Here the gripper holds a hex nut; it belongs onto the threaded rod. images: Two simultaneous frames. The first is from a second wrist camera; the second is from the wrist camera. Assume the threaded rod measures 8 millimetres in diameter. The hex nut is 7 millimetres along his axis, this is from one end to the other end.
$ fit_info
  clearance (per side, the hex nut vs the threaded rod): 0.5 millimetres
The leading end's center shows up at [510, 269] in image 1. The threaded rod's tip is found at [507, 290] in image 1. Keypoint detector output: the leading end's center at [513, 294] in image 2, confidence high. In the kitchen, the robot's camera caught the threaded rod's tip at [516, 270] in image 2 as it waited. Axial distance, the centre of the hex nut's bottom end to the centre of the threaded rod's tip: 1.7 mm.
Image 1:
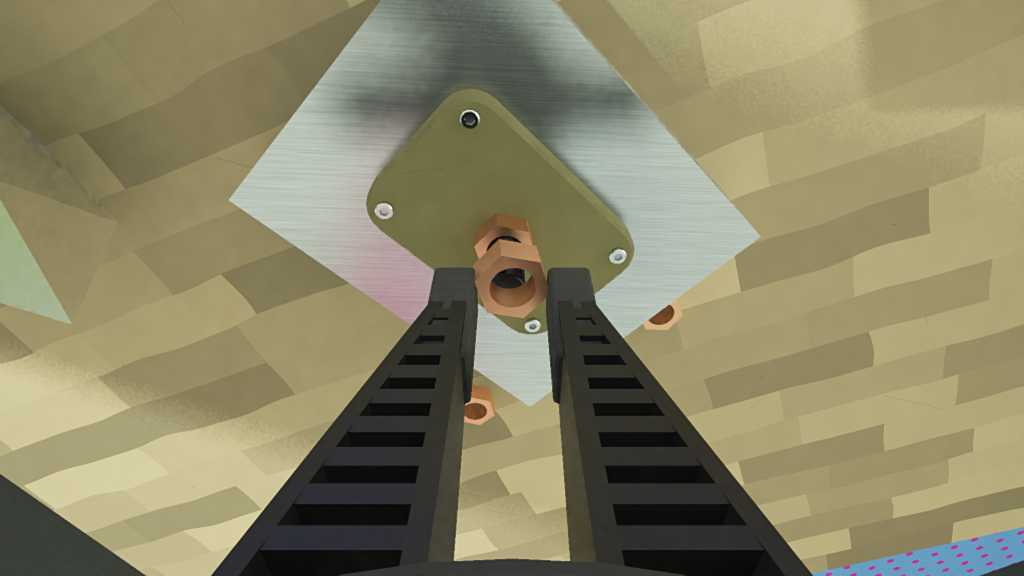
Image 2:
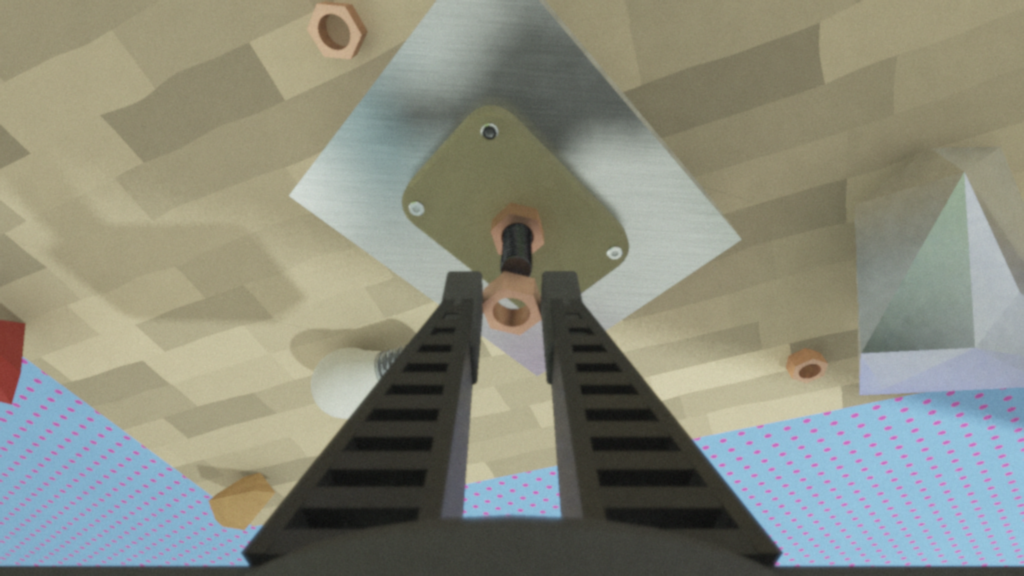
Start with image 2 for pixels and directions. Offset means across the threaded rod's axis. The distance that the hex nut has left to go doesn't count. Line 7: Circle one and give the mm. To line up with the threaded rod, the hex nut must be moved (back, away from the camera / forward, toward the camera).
Forward, toward the camera, 6 mm
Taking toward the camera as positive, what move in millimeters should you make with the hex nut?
6 mm
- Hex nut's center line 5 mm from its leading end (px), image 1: [512, 283]
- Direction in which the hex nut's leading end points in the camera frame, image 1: [-0.08, -0.53, 0.84]
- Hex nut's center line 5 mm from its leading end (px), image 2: [511, 307]
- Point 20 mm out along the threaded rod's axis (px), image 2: [513, 323]
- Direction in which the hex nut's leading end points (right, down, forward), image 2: [0.08, -0.61, 0.79]
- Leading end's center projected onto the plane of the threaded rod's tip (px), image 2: [513, 290]
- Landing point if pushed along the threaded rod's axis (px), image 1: [509, 265]
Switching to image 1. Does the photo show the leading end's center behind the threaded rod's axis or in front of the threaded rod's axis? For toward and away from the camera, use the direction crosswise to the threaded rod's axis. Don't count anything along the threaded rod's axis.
In front
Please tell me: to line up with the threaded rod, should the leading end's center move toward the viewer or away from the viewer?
Away
